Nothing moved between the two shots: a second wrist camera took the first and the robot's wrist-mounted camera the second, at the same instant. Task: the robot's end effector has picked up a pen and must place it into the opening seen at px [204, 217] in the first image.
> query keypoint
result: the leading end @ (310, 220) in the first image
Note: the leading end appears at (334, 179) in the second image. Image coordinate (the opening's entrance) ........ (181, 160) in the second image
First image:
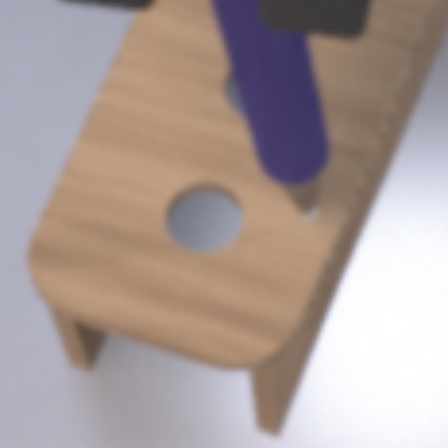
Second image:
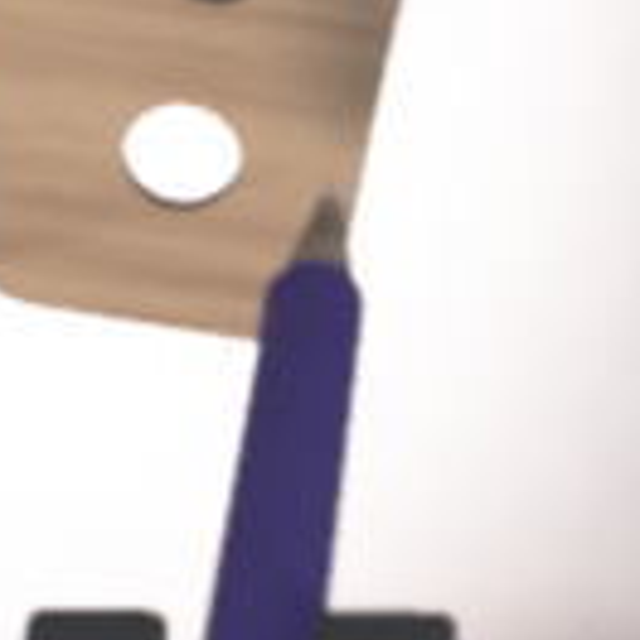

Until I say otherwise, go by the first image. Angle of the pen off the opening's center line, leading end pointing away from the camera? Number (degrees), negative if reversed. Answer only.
2
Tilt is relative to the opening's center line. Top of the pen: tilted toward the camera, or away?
Toward
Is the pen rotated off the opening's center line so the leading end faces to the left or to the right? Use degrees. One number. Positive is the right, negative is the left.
5
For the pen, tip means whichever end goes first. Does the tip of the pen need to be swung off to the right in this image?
No.
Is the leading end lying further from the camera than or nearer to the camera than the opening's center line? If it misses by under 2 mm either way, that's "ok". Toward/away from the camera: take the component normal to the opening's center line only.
nearer
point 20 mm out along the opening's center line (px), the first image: (190, 132)
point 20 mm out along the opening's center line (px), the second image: (165, 284)
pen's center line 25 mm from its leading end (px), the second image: (306, 359)
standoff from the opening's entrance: 3.2 mm
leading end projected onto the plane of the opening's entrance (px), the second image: (335, 161)
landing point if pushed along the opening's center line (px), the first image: (311, 233)
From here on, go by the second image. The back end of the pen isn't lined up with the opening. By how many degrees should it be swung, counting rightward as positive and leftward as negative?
+4°
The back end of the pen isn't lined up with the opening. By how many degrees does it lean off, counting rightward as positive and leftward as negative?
-4°
